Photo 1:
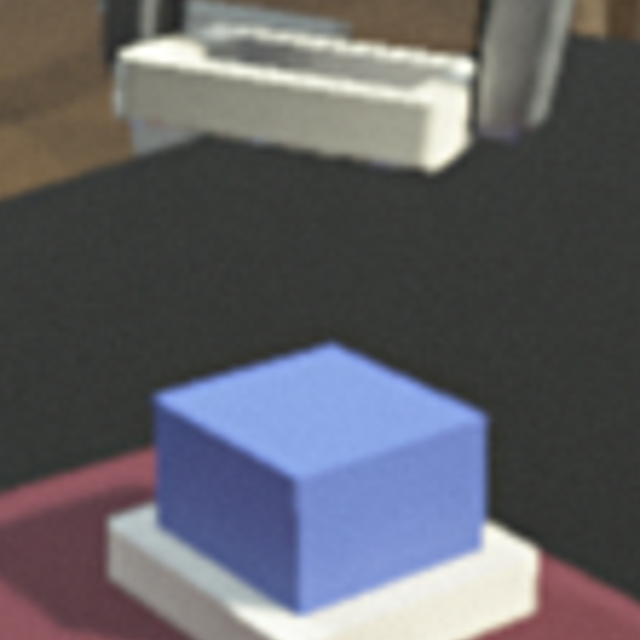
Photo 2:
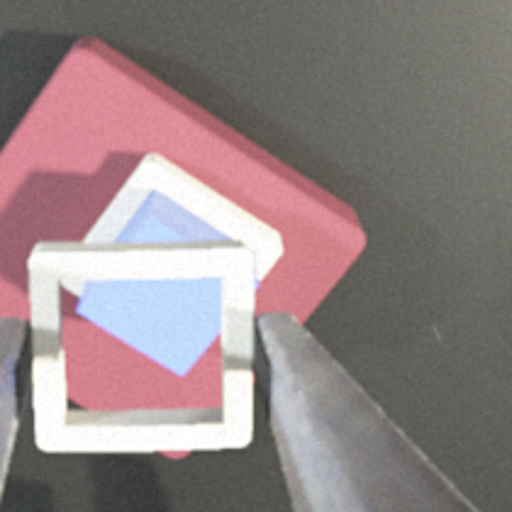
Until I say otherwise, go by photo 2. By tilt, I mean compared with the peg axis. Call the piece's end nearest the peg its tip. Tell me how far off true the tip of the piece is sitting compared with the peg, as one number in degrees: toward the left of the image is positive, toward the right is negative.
4°
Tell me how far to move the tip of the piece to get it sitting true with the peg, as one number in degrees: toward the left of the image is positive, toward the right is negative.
-4°
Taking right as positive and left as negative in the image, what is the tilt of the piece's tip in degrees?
-4°
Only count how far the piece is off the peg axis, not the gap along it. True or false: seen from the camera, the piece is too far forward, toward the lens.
True
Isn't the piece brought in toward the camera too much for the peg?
Yes
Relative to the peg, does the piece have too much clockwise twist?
No.
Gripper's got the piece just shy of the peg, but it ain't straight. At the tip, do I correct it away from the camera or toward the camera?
Toward
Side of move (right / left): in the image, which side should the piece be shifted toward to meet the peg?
Right
